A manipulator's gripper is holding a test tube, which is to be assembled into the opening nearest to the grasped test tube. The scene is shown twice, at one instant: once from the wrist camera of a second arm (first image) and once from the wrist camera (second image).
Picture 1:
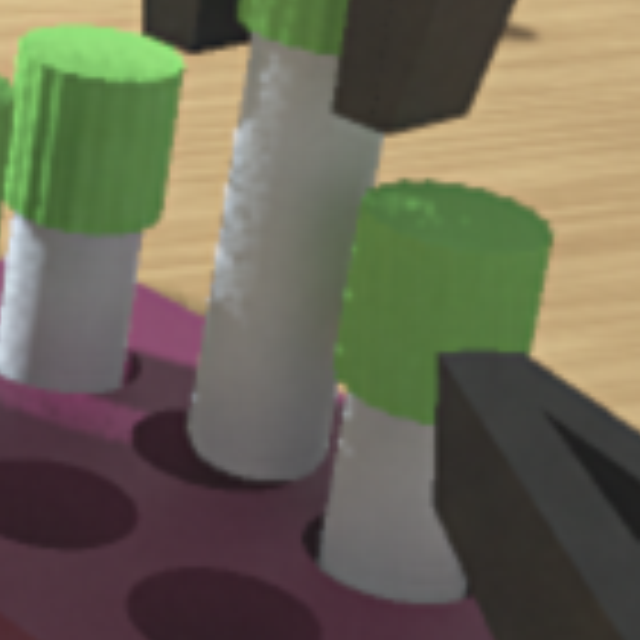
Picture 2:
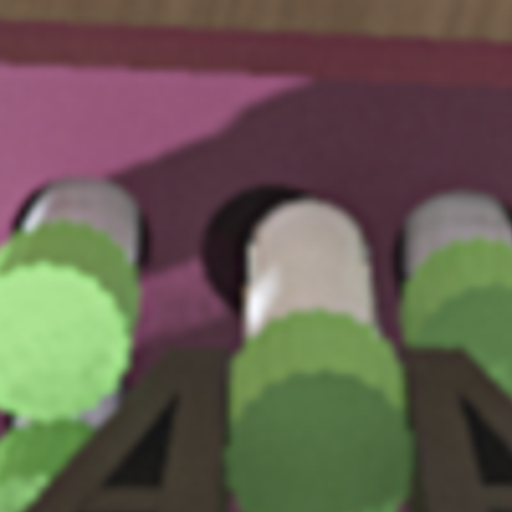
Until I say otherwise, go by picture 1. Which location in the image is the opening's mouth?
(216, 448)
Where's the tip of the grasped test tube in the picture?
(255, 450)
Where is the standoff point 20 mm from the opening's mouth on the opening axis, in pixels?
(257, 195)
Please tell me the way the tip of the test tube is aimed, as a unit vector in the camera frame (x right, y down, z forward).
[-0.11, 0.95, 0.29]
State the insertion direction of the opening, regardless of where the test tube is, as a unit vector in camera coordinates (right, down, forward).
[-0.10, 0.95, 0.29]
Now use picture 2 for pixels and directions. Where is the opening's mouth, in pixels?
(271, 253)
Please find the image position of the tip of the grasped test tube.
(307, 254)
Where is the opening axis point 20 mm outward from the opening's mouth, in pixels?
(269, 330)
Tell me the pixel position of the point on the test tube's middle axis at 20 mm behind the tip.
(312, 331)
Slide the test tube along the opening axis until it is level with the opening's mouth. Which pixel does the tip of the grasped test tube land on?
(307, 250)
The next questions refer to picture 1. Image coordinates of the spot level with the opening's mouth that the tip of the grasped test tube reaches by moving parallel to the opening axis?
(252, 465)
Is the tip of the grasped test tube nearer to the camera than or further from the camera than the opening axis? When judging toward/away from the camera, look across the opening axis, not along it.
Nearer
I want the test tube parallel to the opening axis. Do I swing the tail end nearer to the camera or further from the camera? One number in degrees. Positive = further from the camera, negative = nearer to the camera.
0.2
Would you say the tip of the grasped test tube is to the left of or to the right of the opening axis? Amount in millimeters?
Right, 2.7 mm
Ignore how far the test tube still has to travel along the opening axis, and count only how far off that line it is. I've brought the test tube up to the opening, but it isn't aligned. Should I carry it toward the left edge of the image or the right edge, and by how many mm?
The left edge, 2.7 mm
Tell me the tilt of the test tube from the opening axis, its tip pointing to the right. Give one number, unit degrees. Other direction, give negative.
-0.4
